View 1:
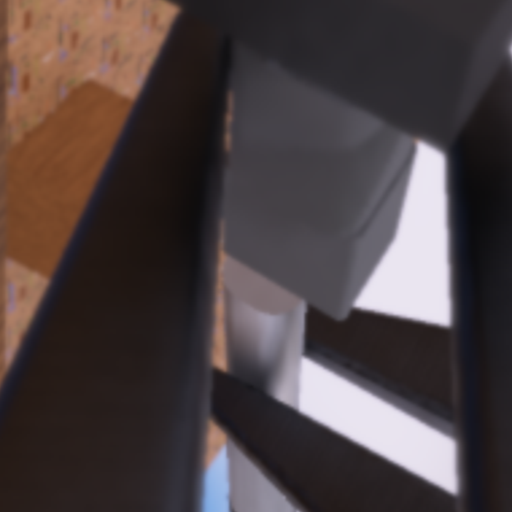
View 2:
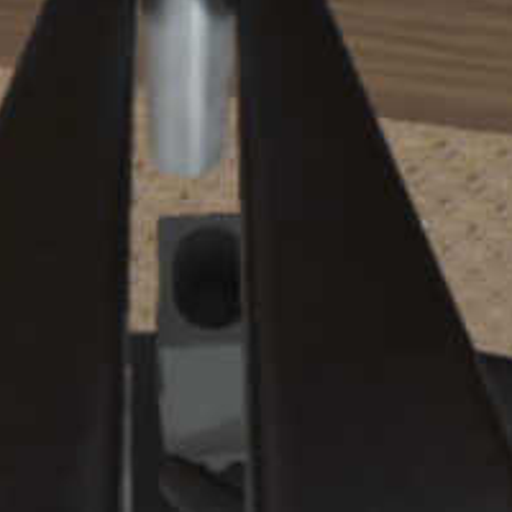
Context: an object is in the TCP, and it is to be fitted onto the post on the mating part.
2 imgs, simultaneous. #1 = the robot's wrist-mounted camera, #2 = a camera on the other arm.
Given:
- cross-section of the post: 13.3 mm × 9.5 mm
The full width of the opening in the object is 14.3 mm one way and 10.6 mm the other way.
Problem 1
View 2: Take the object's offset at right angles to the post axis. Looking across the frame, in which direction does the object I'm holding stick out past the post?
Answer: To the right.
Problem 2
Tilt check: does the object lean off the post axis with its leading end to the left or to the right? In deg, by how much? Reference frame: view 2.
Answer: Left, 1 degree
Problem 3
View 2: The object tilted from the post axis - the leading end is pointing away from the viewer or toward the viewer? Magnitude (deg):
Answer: Away, 2 degrees
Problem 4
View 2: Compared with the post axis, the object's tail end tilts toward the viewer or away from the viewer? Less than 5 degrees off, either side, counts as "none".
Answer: none
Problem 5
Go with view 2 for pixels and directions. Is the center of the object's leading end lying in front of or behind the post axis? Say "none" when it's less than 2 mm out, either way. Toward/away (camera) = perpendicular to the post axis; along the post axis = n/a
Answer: In front
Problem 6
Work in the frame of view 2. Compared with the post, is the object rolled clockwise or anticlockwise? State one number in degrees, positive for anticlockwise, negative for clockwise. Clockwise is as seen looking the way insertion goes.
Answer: 3
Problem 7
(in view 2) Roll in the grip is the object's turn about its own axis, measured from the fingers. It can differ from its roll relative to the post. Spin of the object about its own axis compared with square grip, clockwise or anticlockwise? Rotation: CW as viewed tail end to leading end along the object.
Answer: Clockwise
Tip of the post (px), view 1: [264, 277]
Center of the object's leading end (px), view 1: [309, 241]
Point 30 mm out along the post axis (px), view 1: [265, 178]
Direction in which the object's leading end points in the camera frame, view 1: [-0.08, 0.56, 0.82]
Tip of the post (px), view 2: [185, 126]
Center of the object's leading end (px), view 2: [211, 276]
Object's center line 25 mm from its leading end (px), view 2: [213, 344]
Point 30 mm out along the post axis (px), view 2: [185, 223]
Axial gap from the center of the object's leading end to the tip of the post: 26.7 mm
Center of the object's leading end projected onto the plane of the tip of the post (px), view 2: [215, 194]
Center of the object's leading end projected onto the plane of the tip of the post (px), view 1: [304, 324]
